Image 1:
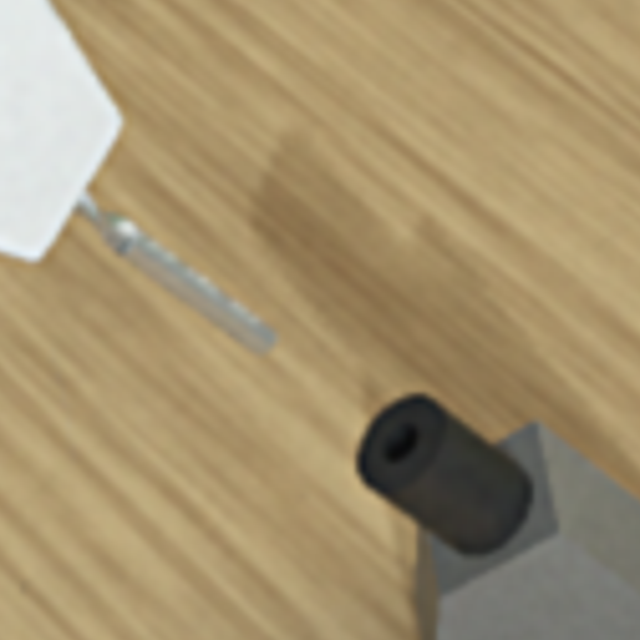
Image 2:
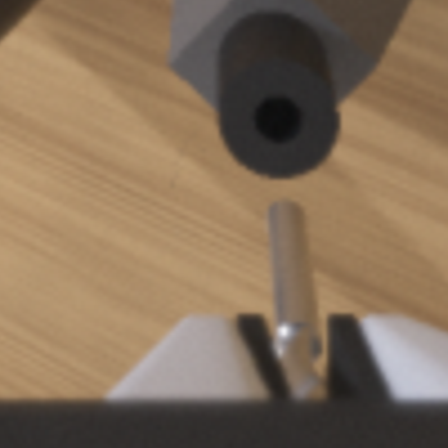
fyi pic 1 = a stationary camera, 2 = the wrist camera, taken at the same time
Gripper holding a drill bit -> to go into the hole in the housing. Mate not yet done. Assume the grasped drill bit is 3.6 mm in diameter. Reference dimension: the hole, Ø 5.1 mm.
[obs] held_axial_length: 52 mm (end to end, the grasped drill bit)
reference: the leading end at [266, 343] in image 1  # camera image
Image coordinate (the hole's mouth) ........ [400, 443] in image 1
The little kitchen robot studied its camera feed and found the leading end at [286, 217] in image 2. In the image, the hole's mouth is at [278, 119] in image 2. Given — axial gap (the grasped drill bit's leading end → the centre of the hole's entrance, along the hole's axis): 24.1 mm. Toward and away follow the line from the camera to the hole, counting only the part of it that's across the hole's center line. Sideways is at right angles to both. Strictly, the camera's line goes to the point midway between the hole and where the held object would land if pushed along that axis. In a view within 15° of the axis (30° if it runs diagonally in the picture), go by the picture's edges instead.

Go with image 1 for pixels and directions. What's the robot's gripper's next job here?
It's lined up and straight, so slide it straight in.
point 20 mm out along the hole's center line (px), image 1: [289, 360]
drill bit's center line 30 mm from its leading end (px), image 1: [80, 205]
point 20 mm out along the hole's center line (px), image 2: [287, 198]
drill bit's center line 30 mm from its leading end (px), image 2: [304, 393]
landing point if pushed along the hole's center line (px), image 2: [276, 119]
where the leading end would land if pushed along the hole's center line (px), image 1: [401, 443]
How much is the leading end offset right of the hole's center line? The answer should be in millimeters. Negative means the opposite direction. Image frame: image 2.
-0.2
